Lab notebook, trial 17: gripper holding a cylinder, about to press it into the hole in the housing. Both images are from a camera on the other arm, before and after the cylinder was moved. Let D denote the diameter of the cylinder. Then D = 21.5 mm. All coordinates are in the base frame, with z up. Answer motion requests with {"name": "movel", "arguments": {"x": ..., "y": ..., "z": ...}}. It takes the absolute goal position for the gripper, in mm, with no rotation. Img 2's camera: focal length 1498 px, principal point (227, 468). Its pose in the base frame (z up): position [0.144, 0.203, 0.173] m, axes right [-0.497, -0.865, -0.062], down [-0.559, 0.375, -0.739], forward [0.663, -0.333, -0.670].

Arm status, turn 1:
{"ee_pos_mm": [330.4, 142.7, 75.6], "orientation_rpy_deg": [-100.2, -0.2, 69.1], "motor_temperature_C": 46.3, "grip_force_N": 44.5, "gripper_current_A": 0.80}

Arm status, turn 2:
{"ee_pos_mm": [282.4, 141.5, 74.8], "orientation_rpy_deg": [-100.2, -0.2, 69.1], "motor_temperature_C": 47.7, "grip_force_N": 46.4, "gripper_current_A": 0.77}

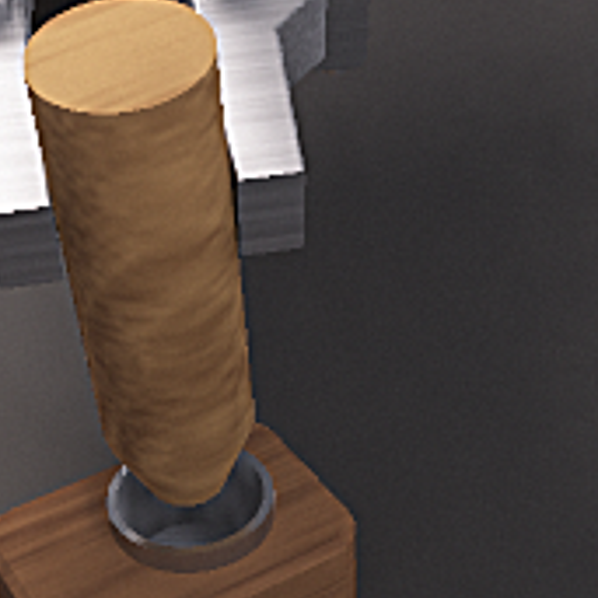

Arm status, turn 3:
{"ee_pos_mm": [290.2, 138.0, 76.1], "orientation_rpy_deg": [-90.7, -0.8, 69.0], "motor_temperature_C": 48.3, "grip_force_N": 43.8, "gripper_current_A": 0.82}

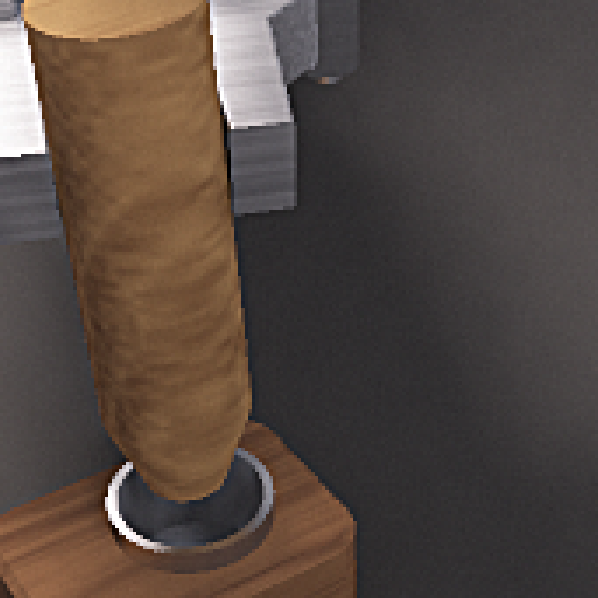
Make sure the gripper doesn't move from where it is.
{"name": "movel", "arguments": {"x": 290.2, "y": 138.0, "z": 76.1}}

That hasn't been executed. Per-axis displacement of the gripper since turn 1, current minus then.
[-40.2, -4.7, 0.5]
